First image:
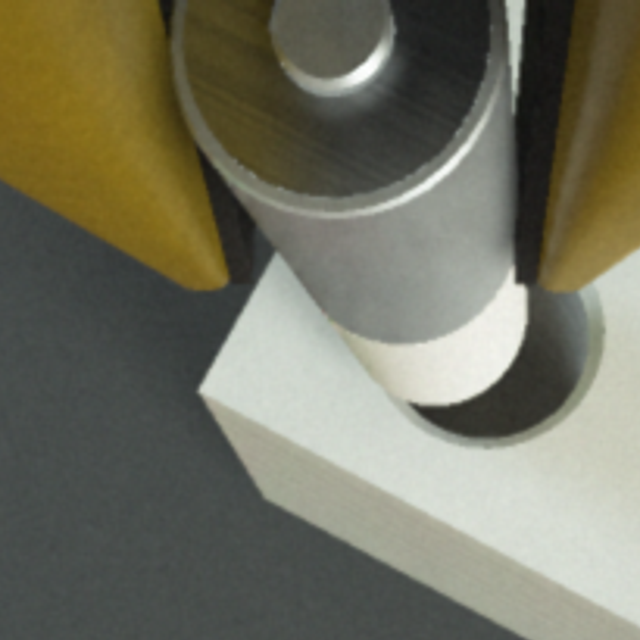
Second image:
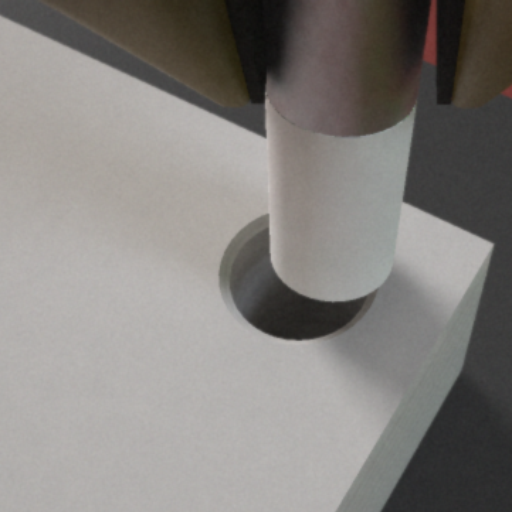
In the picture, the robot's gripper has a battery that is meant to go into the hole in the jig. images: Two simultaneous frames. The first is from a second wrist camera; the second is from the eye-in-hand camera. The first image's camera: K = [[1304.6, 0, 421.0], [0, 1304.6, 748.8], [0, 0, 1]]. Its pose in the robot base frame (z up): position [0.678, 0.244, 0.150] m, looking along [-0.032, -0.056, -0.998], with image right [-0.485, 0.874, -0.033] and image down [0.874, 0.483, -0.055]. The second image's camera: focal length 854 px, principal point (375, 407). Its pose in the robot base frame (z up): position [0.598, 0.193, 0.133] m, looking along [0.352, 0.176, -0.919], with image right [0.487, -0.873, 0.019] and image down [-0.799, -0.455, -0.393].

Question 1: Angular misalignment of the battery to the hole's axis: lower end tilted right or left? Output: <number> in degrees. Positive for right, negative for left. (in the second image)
-4.4

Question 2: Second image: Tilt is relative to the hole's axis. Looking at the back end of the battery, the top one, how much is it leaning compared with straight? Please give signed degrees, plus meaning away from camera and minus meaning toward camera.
+8.6°

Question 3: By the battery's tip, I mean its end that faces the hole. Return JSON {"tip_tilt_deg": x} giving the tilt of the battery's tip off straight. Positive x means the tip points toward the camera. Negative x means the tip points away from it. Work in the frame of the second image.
{"tip_tilt_deg": 8.6}

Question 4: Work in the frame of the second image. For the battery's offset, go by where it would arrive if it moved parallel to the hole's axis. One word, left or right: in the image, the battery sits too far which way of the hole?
right

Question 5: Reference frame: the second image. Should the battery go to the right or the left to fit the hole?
It should go to the left.

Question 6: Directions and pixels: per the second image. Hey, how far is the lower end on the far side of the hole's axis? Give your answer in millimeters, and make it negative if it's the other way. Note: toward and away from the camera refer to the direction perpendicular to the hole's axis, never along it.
-0.5
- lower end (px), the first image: (436, 313)
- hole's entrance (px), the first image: (486, 332)
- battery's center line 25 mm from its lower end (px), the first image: (401, 218)
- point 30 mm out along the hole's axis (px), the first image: (494, 143)
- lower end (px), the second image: (332, 255)
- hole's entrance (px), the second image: (299, 273)
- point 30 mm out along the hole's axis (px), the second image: (278, 91)
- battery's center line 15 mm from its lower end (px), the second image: (337, 155)
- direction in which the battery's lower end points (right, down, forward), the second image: [-0.08, 0.53, 0.84]
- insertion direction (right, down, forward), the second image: [-0.02, 0.39, 0.92]
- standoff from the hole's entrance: 4.0 mm
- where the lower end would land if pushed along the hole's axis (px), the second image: (333, 274)
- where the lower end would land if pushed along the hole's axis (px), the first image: (437, 332)
